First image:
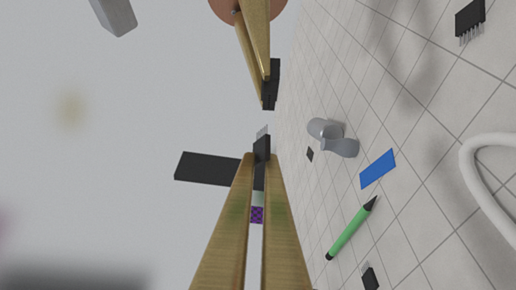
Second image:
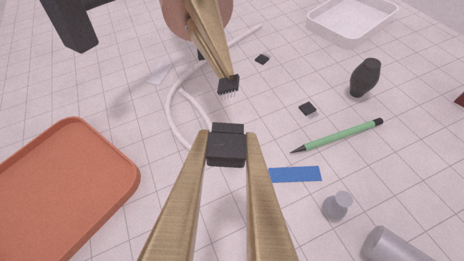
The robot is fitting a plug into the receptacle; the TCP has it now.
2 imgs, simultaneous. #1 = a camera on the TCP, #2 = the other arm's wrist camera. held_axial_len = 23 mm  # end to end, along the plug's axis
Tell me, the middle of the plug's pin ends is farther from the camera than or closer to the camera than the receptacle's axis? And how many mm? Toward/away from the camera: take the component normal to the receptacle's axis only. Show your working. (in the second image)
The second image: tip at (226, 98), receptacle at (227, 126)
The first image: tip at (261, 128), receptacle at (269, 101)
Let g be the gap along the axis, d the offset away from the second image's camera, and s the offset to the right in the second image
s ≈ -2.4 mm
In the second image it looks 20.4 mm out along the axis: 0.81 g - 0.58 d - 0.01 s = 20.4
In the first image it looks -3.6 mm across the axis (right is positive): 1.0 d - 0.01 s = -3.6
Solving: g = 22.6 mm, d = -3.6 mm
So: Closer, 3.6 mm

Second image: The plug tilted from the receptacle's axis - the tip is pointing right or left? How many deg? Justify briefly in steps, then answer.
Tip at (226, 98)
20 mm back along its center line: (229, 80)
If it were straight, that would be at (227, 79)
The difference has a component of 1.3 px right
At about 1.27 px/mm, that's 1.3 / 1.27 = 1.0 mm
Its back end leans asin(1.0 / 20) = 3° that way, so its tip points left
So: Left, 3°

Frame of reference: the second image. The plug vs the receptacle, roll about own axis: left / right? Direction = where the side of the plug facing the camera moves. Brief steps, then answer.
Across its tip, its midline runs from (218, 100) to (234, 96)
Matched to the receptacle, that would run from (217, 97) to (235, 99)
So it's rolled about 27° left
So: Left

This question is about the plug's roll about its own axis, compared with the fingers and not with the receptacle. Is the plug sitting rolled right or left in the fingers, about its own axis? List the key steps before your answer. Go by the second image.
Across its tip, its midline runs from (218, 100) to (234, 96)
Square in the fingers, that would run from (217, 97) to (235, 99)
So it's rolled about 27° left
So: Left
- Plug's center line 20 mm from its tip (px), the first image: (260, 159)
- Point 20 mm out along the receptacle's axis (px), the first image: (267, 127)
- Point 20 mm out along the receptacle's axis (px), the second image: (229, 104)
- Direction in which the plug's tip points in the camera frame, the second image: [-0.09, 0.80, -0.59]
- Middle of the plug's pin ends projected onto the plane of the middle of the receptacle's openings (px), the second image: (224, 123)
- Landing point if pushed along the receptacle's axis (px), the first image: (263, 99)
